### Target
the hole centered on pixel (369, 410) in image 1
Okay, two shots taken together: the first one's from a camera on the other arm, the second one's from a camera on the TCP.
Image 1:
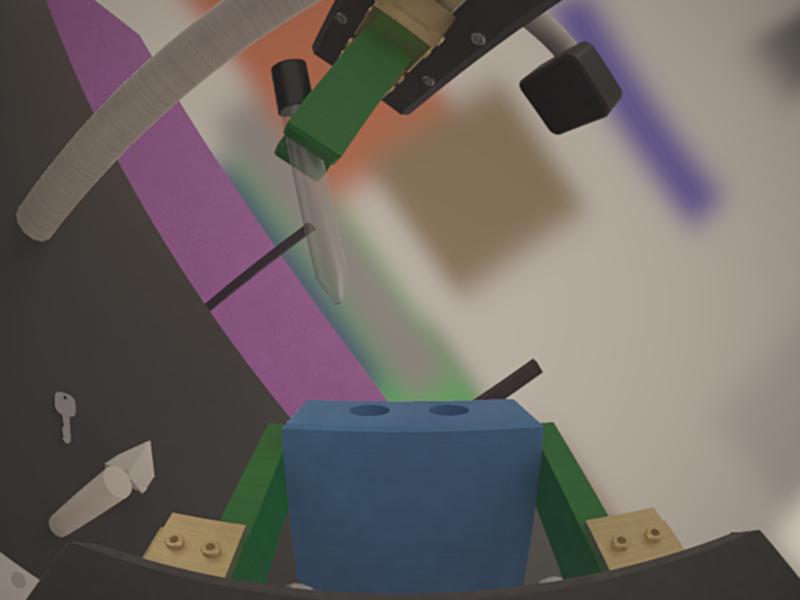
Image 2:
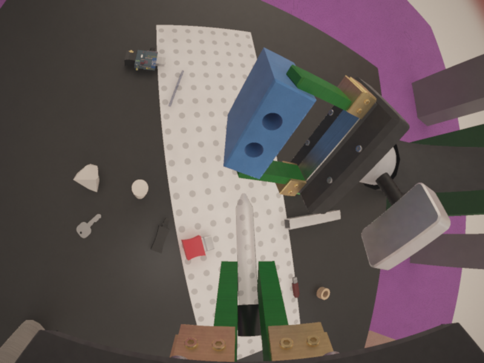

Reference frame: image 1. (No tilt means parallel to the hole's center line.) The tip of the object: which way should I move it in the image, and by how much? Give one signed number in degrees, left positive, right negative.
13.2°

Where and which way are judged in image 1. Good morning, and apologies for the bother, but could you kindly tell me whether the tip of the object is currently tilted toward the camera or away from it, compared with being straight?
Away

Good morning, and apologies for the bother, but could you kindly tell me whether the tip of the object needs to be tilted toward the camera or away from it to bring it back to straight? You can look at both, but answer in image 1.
Toward

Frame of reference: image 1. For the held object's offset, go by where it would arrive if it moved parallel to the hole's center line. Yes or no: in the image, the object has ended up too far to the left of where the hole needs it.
Yes

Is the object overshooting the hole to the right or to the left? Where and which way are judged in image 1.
left

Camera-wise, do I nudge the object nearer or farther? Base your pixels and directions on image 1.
nearer

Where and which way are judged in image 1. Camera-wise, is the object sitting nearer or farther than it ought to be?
farther

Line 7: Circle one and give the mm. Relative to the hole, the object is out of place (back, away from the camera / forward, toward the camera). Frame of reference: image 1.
Back, away from the camera, 4 mm
